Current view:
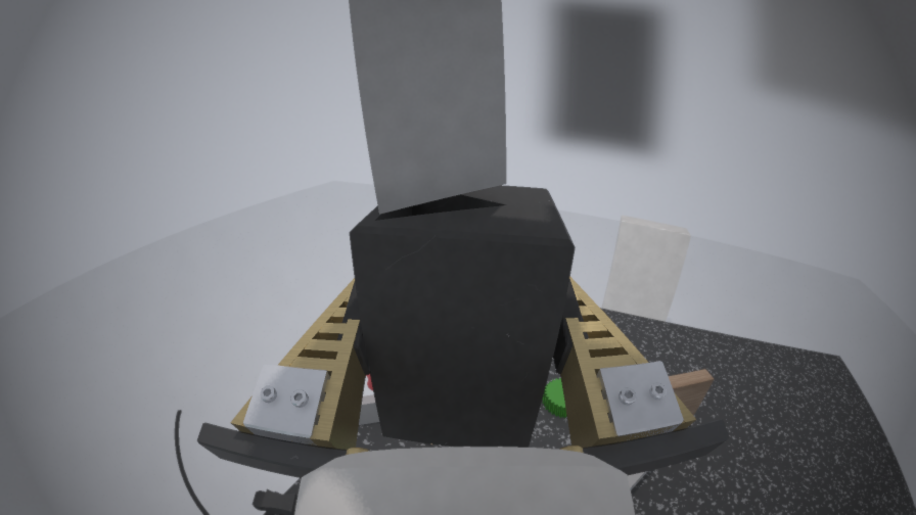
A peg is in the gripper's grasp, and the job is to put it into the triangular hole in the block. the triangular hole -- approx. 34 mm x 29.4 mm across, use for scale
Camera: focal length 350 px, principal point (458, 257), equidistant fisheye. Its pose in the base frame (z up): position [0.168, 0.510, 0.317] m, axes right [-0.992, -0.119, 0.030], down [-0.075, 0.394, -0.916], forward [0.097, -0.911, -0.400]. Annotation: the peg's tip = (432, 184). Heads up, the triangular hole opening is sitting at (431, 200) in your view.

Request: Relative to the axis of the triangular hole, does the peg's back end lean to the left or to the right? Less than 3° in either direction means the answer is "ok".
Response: Left

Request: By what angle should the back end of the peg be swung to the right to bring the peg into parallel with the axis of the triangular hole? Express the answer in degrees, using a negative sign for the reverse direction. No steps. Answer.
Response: 5

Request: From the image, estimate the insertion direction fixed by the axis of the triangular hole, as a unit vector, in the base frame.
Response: [0.00, -0.04, -1.00]
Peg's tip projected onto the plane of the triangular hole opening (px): (432, 198)

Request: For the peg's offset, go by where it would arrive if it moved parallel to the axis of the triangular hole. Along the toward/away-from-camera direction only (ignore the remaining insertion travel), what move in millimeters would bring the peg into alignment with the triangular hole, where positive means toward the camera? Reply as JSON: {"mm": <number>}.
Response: {"mm": 2.5}

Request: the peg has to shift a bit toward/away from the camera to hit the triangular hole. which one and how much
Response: toward, 2.5 mm

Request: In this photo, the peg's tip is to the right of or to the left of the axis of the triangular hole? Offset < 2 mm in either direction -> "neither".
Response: neither
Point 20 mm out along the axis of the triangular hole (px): (431, 124)
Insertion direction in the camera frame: [-0.02, 0.90, 0.43]

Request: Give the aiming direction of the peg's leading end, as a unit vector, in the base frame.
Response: [-0.07, -0.19, -0.98]
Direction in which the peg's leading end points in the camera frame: [0.06, 0.83, 0.56]

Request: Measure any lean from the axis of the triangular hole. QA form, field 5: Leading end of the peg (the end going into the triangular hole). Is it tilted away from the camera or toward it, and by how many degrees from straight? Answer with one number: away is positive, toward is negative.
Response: 8°

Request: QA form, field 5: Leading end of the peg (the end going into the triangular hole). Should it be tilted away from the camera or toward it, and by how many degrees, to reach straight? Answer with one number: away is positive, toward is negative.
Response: -8°

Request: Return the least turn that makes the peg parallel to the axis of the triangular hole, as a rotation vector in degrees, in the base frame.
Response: [9, -4, 0]
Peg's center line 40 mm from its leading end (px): (418, 30)
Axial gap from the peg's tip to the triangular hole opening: 3.7 mm

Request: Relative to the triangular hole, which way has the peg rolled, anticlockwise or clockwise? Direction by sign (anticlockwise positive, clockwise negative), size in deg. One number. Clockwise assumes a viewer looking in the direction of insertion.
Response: 0

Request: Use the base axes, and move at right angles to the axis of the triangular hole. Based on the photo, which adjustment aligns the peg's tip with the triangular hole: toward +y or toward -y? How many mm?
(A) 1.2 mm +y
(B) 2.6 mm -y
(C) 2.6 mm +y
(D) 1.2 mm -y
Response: C
